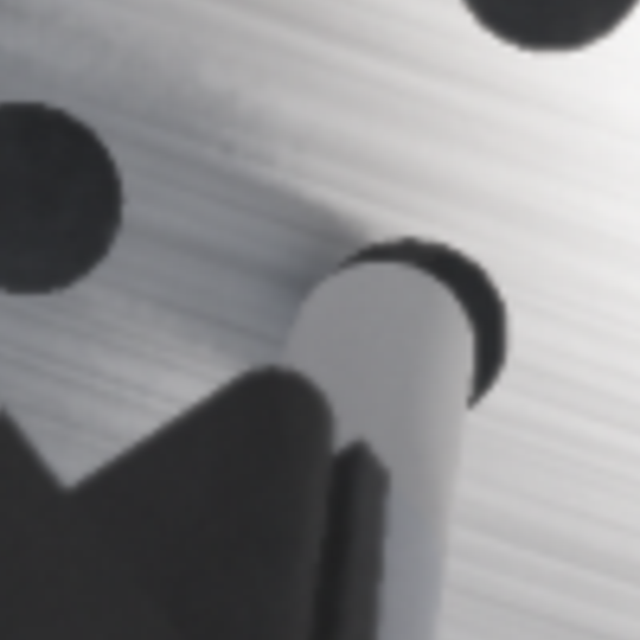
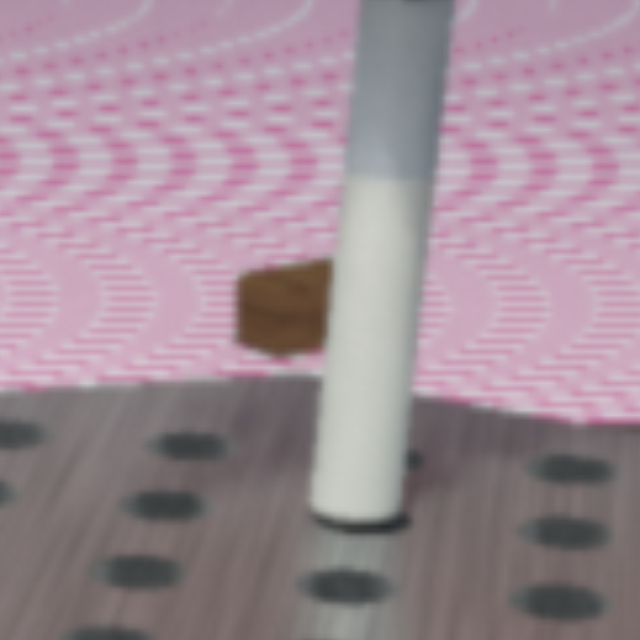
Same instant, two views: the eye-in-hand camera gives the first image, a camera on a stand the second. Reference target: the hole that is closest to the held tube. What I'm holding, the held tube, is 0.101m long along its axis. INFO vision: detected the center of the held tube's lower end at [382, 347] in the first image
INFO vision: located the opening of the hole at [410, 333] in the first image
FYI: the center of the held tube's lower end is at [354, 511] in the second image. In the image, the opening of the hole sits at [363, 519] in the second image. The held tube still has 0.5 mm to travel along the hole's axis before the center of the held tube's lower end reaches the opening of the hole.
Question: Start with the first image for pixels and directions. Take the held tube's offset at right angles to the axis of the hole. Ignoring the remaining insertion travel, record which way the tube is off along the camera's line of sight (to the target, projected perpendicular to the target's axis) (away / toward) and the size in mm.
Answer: Away, 1 mm
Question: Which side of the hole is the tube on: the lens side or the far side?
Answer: the far side
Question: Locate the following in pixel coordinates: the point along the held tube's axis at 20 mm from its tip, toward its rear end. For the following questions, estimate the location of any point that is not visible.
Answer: [362, 425]
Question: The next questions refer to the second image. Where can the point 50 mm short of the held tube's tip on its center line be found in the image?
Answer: [389, 169]
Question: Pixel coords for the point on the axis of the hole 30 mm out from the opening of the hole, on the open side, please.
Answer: [376, 318]
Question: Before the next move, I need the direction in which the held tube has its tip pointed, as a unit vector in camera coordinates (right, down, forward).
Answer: [-0.03, 0.93, 0.36]
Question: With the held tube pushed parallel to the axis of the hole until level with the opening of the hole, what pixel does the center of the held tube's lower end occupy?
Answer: [354, 515]
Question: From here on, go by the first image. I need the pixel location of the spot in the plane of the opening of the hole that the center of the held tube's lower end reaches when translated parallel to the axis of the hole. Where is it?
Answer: [383, 345]
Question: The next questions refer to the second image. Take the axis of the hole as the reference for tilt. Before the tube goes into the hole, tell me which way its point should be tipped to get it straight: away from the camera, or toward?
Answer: Away
